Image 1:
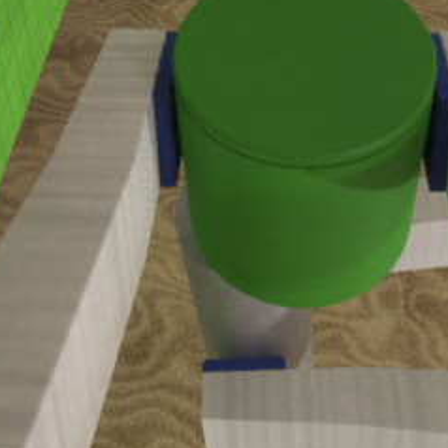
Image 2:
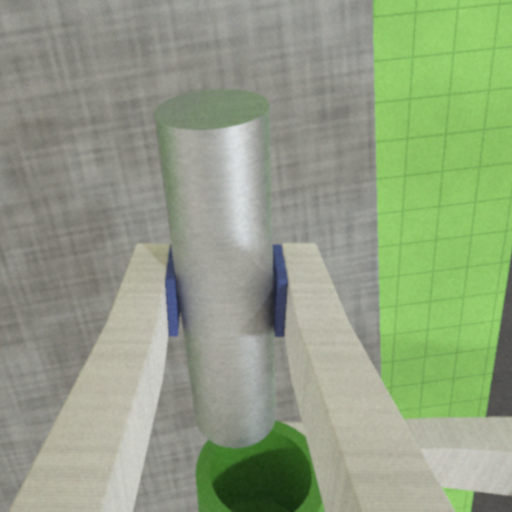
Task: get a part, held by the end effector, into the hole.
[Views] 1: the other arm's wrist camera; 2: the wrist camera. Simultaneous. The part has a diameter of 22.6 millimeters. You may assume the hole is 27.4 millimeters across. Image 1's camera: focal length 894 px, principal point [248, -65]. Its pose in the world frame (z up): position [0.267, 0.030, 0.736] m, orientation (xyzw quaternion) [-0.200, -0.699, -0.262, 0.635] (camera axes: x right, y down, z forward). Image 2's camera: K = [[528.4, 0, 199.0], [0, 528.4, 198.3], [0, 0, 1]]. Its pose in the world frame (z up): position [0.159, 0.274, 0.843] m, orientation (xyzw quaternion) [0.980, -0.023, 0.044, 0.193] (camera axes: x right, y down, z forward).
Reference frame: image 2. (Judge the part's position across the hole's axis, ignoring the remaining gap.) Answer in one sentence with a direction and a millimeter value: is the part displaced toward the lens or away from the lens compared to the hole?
It is displaced 9.6 mm away from the lens.
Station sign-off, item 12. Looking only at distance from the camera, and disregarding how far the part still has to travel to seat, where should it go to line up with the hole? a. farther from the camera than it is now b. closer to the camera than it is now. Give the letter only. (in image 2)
b
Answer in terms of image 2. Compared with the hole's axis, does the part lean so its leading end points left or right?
right
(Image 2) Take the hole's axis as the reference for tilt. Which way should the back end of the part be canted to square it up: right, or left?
It should be canted right.
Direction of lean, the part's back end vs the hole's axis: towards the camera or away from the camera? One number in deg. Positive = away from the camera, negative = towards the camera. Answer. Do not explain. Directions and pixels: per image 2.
-3
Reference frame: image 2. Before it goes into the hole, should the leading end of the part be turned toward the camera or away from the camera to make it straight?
toward
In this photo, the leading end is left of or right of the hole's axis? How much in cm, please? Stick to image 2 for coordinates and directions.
0.65 cm left
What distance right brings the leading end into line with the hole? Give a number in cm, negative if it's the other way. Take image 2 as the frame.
0.65
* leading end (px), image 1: [239, 211]
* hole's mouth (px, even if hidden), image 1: [299, 202]
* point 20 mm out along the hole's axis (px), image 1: [297, 269]
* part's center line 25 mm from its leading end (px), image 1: [250, 282]
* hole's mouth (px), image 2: [260, 471]
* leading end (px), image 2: [235, 411]
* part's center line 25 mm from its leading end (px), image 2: [229, 345]
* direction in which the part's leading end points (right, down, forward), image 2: [0.09, 0.87, 0.49]
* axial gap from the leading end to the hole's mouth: 1.17 cm
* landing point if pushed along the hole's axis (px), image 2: [236, 440]
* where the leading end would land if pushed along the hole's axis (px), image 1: [237, 170]
